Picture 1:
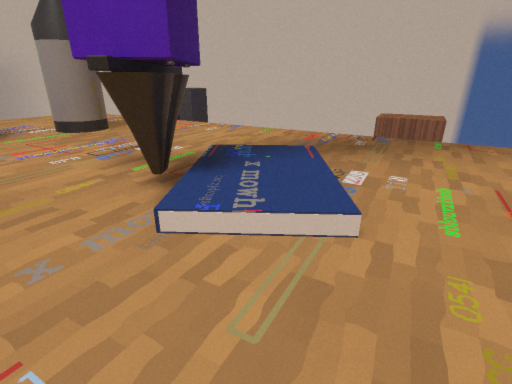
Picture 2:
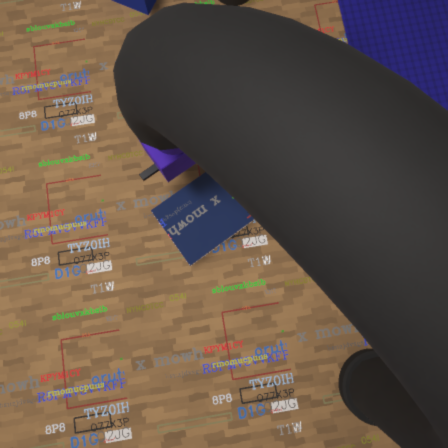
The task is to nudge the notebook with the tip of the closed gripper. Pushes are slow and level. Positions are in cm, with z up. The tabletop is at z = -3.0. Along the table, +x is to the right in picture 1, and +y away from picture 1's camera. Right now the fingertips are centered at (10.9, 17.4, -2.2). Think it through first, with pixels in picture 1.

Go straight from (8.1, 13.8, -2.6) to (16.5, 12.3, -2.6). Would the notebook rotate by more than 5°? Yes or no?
Center of mass: (260, 175)
Path: (94, 195) to (236, 206)
Looking along the push, its line passes 5.0 cm right of the center of mass.
Pushing on the right turns it counterclockwise.
Answer: Yes
